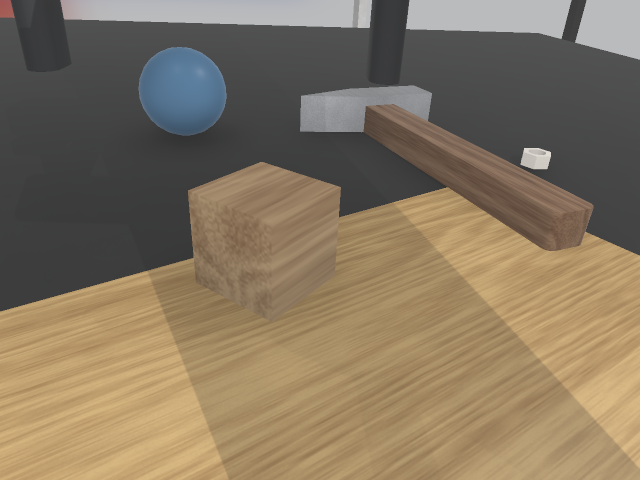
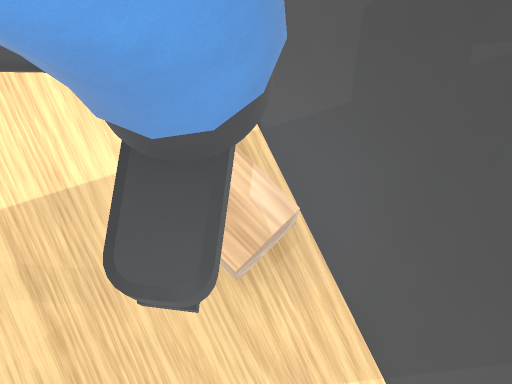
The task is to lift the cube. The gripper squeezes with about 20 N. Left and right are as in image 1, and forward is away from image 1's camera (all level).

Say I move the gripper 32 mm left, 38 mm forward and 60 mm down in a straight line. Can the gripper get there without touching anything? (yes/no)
no
